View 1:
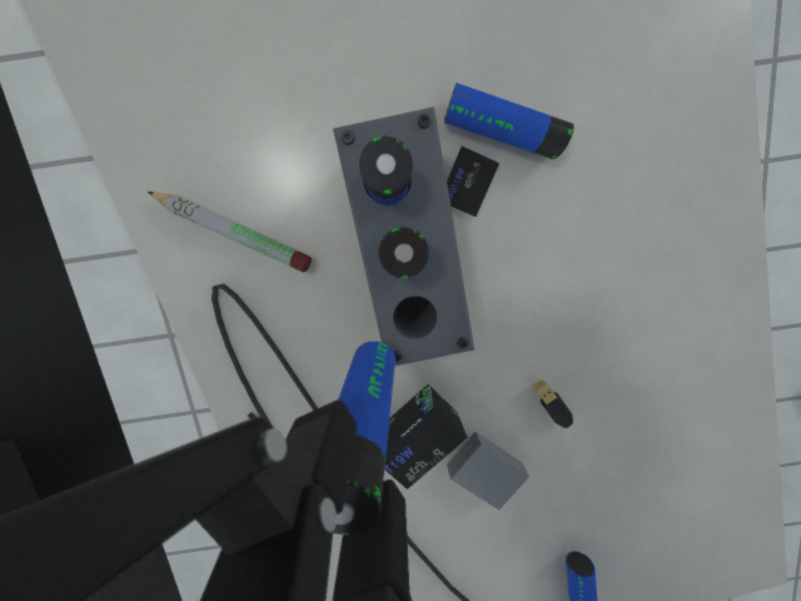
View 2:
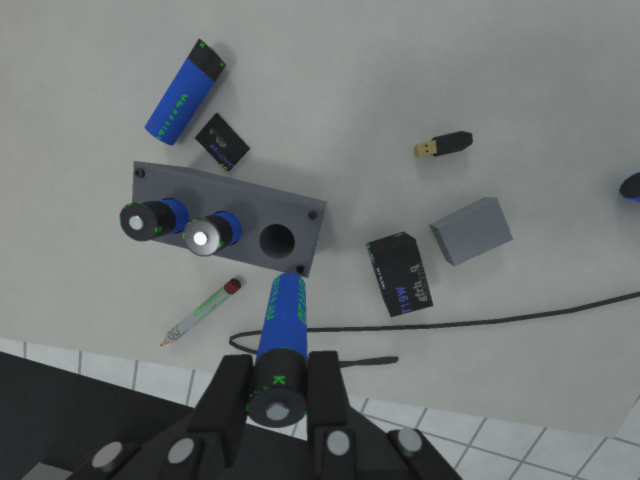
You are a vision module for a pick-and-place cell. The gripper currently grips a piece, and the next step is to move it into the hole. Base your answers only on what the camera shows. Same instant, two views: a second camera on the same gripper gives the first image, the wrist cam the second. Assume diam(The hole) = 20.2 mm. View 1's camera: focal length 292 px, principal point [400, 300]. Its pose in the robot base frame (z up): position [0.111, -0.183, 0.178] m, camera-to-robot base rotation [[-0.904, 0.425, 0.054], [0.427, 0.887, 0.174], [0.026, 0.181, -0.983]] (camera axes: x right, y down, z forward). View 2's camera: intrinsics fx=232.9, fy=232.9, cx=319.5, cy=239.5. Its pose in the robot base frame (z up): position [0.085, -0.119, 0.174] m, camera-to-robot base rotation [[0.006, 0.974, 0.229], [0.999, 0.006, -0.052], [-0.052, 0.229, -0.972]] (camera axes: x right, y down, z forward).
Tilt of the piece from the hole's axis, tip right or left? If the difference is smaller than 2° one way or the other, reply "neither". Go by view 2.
left

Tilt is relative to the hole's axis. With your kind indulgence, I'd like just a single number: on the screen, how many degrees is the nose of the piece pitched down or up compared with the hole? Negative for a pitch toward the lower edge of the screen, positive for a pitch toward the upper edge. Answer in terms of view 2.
+7°

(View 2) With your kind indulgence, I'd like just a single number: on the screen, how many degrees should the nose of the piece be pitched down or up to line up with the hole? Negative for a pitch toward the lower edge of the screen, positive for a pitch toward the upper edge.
-7°

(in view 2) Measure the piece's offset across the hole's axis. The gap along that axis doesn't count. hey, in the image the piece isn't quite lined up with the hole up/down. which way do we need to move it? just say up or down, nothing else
up

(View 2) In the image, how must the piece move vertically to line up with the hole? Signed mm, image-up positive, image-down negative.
+24 mm
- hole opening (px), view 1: [415, 317]
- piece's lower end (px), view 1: [374, 359]
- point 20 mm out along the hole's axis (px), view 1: [419, 330]
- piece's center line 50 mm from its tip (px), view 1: [353, 454]
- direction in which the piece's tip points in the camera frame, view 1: [0.04, -0.34, 0.94]
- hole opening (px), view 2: [277, 241]
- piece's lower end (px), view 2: [288, 286]
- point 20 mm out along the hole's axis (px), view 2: [267, 251]
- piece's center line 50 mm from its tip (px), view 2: [281, 364]
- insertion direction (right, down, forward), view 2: [0.05, -0.23, 0.97]
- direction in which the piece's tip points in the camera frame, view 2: [-0.07, -0.35, 0.93]
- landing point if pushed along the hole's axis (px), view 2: [291, 281]
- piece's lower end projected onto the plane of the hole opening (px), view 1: [375, 352]
